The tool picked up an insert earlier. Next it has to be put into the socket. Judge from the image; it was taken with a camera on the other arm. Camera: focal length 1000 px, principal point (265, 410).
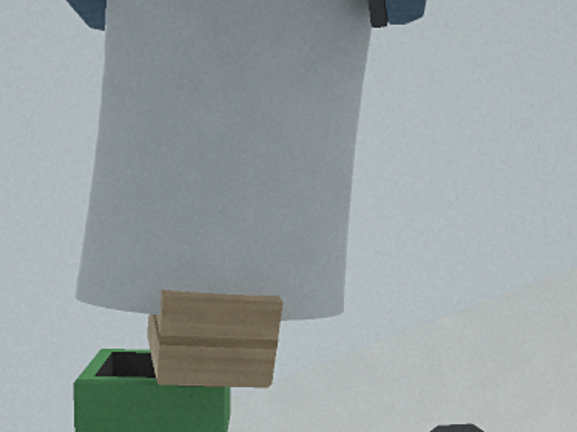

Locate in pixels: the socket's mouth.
(157, 364)
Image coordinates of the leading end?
(206, 363)
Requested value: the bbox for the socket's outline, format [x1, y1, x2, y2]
[94, 351, 215, 379]
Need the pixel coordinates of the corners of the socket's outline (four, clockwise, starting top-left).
(112, 351), (215, 354), (208, 379), (94, 376)
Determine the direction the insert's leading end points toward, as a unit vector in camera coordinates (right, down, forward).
[-0.12, 0.89, 0.43]
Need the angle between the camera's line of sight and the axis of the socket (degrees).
77
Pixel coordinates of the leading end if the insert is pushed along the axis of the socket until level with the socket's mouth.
(206, 377)
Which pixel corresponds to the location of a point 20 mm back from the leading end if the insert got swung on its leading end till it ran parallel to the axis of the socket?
(208, 194)
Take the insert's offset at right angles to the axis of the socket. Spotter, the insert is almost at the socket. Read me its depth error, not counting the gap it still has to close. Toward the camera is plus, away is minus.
+6.7 mm
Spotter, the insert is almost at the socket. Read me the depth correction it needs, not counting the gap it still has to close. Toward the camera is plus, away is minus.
-6.7 mm
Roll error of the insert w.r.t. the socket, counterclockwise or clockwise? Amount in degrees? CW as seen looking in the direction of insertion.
12 degrees counterclockwise
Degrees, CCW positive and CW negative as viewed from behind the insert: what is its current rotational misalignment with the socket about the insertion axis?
12°
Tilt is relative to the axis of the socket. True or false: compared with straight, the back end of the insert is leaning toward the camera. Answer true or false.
true
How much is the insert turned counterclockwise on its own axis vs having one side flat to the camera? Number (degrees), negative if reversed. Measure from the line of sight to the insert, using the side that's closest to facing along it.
10
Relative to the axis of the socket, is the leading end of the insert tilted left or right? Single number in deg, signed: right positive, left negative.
-5
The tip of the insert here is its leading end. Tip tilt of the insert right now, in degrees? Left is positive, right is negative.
+5°
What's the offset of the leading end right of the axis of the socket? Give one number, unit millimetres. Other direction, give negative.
6.0
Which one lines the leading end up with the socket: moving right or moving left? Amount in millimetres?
6.0 mm left
